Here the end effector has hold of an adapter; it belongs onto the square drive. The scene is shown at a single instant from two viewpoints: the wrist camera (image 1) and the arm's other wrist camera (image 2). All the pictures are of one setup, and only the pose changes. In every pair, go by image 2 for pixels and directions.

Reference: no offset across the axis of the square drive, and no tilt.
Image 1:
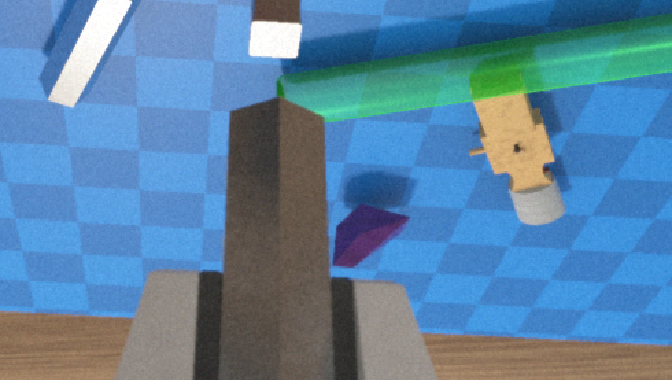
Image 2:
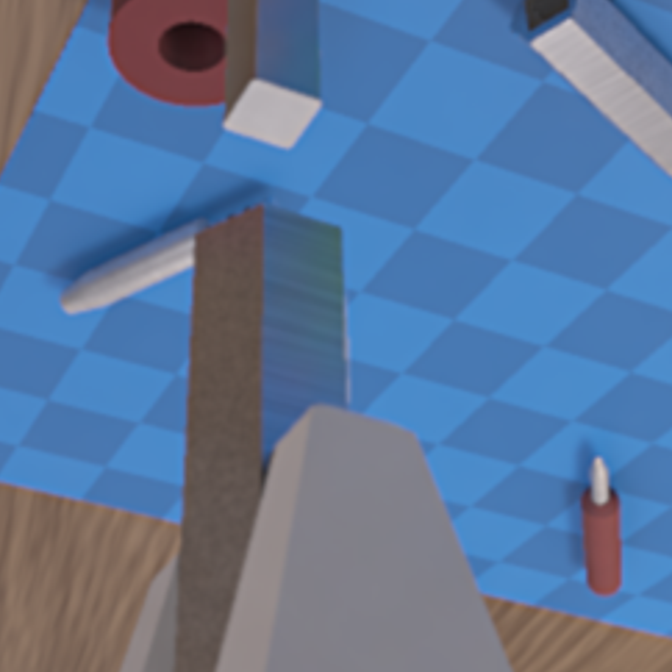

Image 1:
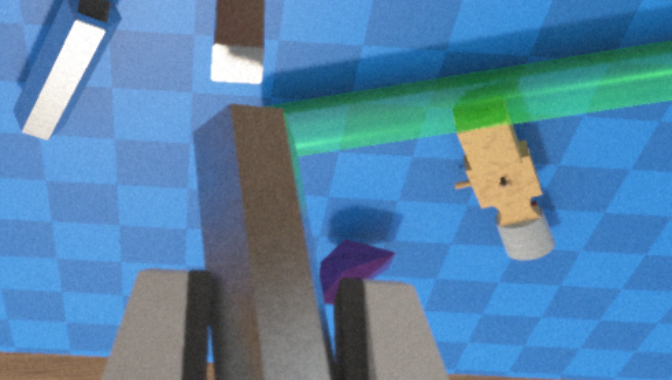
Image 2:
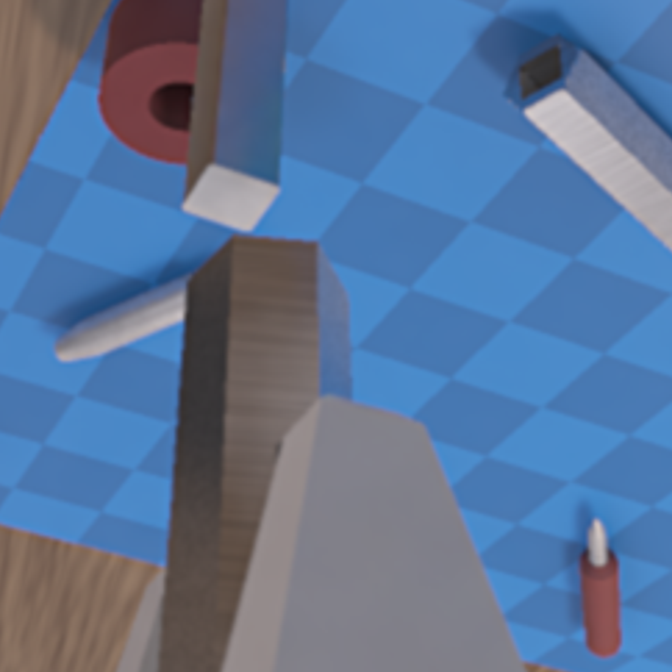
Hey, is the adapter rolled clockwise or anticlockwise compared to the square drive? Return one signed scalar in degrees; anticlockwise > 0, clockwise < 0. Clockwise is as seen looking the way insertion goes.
19

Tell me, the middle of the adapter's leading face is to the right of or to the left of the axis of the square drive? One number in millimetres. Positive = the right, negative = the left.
3

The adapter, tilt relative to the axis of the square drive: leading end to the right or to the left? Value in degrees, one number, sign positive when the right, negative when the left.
-1

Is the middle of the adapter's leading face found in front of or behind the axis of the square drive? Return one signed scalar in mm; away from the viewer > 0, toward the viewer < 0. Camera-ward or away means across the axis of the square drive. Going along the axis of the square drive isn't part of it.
0
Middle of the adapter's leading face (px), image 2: [267, 285]
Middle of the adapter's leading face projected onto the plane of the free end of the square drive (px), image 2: [272, 202]
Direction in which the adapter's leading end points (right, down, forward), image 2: [0.03, -0.70, 0.72]
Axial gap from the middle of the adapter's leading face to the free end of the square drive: 9 mm

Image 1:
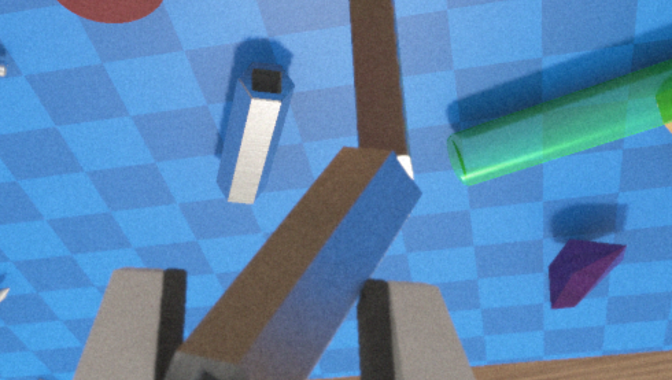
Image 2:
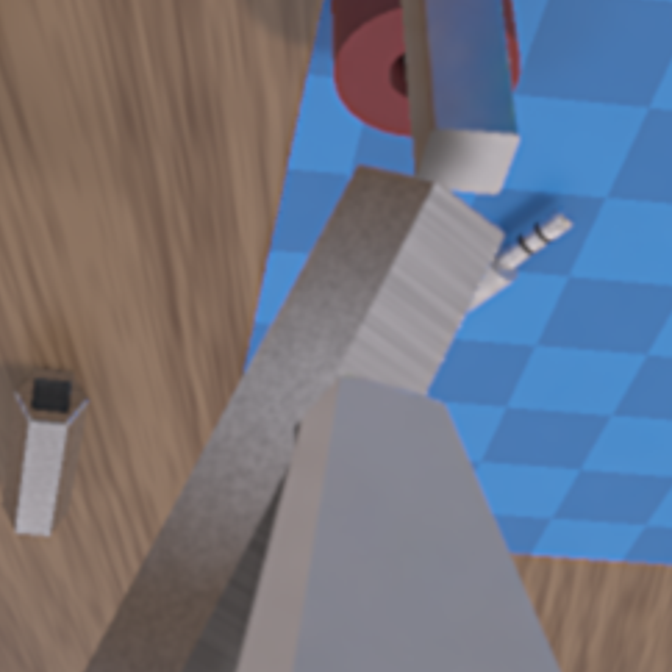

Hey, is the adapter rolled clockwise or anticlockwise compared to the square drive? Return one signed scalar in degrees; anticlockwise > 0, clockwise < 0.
-28

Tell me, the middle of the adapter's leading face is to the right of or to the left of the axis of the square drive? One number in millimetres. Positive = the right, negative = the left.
-3

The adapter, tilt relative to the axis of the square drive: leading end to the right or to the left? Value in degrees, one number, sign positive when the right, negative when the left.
30

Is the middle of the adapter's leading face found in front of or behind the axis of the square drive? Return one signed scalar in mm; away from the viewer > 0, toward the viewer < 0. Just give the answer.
1
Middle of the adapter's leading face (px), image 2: [427, 212]
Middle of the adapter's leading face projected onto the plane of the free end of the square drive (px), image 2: [423, 172]
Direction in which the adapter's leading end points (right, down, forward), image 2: [0.47, -0.84, 0.28]
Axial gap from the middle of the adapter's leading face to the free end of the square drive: 4 mm

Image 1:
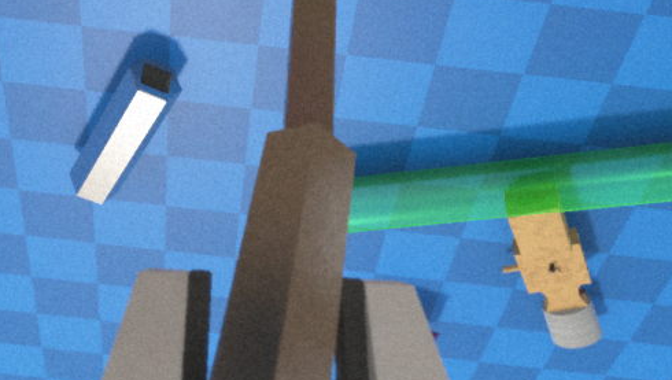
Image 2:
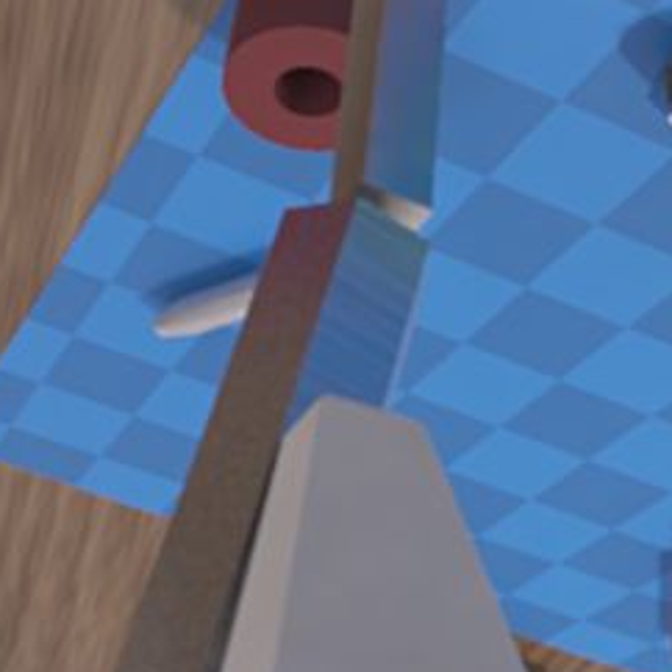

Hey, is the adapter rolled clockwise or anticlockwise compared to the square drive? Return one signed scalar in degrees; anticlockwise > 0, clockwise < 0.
-5

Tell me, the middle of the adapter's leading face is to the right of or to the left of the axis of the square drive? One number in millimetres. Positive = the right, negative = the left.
-1

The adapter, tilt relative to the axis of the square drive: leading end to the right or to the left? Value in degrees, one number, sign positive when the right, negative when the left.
9

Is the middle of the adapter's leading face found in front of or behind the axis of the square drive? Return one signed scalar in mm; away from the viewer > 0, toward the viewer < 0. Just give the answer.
-1
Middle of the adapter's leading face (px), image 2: [355, 247]
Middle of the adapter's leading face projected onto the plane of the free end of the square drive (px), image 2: [359, 212]
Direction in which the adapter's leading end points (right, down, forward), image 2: [0.30, -0.78, 0.56]
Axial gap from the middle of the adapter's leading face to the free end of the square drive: 3 mm
